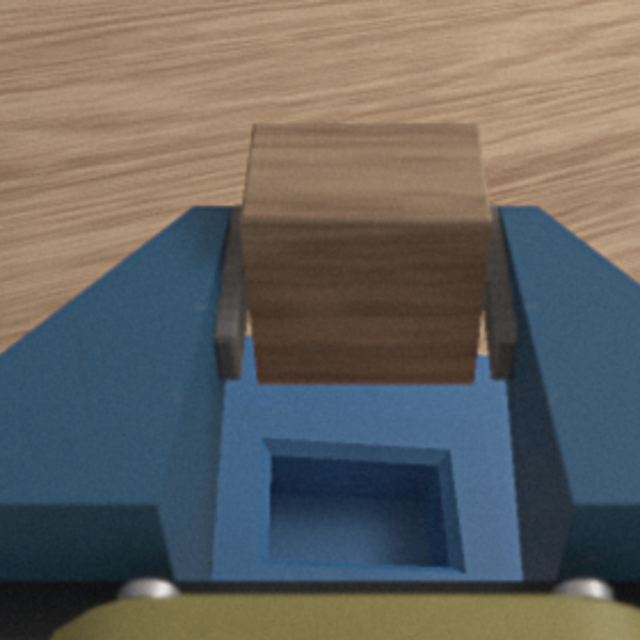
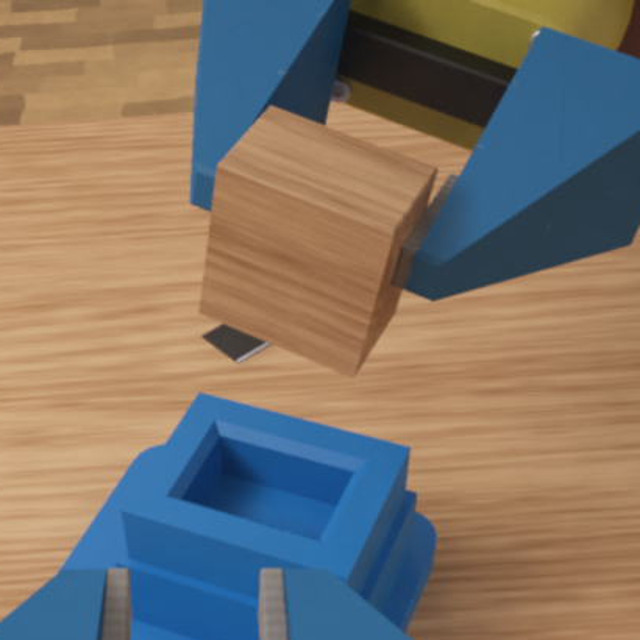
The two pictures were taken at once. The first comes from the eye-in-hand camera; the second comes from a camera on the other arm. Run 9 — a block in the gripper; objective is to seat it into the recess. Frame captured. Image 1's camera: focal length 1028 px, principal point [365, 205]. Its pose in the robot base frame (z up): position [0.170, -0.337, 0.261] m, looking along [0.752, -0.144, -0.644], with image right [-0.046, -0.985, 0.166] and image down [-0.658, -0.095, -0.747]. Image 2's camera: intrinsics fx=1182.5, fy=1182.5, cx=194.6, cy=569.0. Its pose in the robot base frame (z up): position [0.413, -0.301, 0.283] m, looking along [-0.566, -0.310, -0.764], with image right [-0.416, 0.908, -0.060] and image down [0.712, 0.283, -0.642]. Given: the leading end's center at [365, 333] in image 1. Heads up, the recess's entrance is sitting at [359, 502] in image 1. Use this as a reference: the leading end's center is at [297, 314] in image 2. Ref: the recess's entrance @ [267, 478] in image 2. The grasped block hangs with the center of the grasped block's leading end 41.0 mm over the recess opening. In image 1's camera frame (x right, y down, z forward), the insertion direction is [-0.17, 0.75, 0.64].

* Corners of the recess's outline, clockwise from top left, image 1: [272, 448], [440, 458], [452, 561], [269, 552]
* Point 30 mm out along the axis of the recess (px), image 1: [393, 386]
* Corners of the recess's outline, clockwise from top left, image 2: [219, 428], [354, 464], [319, 532], [179, 492]
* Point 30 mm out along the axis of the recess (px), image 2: [265, 358]
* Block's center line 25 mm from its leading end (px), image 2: [324, 188]
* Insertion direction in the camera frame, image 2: [0.06, 0.64, 0.76]
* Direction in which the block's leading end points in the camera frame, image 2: [-0.09, 0.59, 0.80]
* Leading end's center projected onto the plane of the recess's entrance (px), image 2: [296, 485]
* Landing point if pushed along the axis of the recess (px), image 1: [323, 502]
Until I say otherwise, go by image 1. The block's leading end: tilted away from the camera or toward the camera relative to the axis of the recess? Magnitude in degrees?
Away, 2°
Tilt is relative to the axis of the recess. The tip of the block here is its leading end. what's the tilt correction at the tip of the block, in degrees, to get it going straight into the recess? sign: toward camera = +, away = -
+2°
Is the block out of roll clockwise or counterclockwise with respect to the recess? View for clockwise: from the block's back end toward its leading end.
Clockwise
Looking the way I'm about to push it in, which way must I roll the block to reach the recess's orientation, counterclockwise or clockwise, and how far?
Counterclockwise, 3°.
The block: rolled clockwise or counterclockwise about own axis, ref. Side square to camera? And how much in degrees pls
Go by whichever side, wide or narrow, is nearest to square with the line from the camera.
0°
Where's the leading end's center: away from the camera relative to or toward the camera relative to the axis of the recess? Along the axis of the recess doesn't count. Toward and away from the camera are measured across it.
Toward
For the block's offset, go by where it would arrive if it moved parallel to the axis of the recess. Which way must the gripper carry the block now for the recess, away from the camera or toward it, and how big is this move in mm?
Away from the camera, 1.7 mm.
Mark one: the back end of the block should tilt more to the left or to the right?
right
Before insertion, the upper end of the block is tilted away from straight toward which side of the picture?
Left
